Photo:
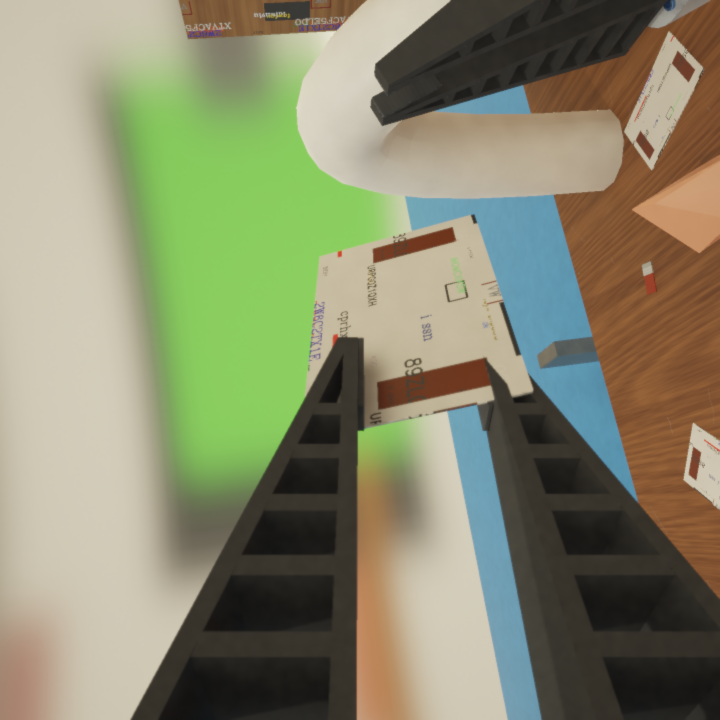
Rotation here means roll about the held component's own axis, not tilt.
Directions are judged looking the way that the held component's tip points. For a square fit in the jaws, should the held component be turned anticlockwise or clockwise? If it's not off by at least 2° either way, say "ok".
Clockwise
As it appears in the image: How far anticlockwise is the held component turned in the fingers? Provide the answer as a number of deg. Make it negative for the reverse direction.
17
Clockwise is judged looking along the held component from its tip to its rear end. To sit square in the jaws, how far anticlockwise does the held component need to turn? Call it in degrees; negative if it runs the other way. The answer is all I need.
17
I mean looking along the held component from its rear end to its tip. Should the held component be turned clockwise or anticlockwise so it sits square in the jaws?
Clockwise
